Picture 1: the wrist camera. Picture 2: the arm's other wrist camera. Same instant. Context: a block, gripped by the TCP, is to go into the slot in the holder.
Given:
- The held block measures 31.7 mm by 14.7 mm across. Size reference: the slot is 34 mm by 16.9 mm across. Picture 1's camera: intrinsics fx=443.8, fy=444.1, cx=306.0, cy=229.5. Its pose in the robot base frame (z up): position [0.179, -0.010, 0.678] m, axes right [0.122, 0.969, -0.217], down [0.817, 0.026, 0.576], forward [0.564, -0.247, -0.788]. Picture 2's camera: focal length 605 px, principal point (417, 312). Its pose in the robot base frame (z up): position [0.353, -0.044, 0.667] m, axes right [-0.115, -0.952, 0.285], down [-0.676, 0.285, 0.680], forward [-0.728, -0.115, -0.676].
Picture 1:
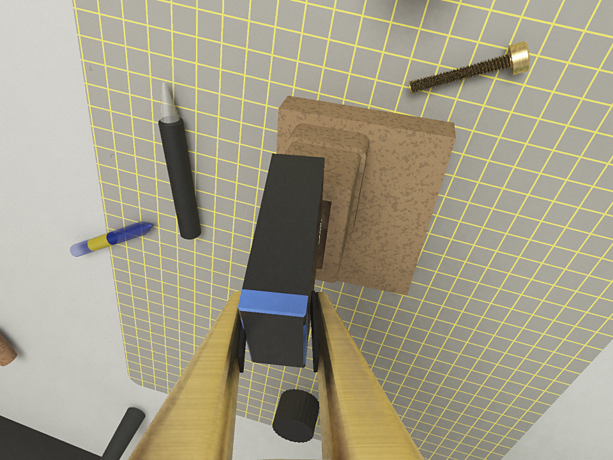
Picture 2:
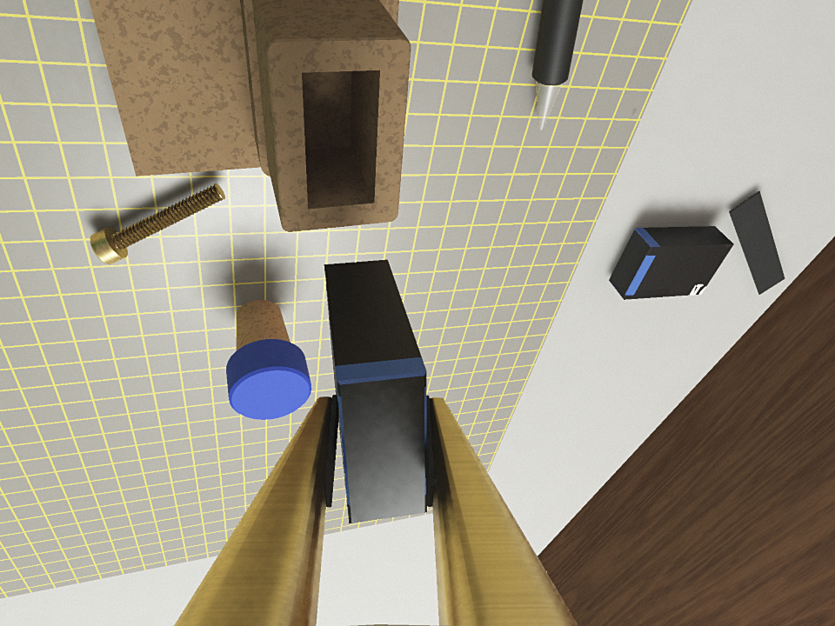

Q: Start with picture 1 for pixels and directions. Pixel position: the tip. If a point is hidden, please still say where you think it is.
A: (299, 192)
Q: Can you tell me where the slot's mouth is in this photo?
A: (305, 233)
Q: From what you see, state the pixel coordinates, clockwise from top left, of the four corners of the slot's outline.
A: (287, 193), (331, 201), (322, 269), (282, 261)
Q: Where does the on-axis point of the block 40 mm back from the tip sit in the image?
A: (280, 310)
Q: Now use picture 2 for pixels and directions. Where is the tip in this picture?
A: (359, 321)
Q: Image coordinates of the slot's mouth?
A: (341, 144)
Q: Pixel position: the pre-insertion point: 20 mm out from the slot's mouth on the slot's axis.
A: (360, 191)
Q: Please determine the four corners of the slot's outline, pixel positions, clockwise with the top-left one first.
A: (301, 72), (380, 70), (374, 203), (307, 209)
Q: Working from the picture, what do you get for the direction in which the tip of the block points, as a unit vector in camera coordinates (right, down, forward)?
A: [-0.18, -0.46, 0.87]
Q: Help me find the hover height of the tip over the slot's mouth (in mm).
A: 24.3 mm
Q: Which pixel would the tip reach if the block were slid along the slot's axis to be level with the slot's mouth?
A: (339, 259)
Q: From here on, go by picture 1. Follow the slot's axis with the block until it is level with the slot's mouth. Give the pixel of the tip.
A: (315, 156)
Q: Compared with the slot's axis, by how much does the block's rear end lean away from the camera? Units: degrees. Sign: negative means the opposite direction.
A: 14
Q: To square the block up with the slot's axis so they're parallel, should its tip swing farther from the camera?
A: Yes
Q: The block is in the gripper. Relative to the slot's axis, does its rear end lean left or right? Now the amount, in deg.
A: Right, 11 degrees
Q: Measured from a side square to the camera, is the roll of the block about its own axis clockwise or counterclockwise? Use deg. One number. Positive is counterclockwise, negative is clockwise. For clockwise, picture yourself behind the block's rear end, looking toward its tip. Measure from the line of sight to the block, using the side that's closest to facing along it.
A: 6
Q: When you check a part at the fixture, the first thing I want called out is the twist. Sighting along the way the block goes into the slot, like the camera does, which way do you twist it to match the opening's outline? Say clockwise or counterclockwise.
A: clockwise
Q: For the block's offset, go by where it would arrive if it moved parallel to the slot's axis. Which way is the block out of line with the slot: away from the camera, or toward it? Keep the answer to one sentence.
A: It is out of line toward the camera.
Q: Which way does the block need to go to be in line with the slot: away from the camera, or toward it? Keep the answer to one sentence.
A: It needs to go away from the camera.
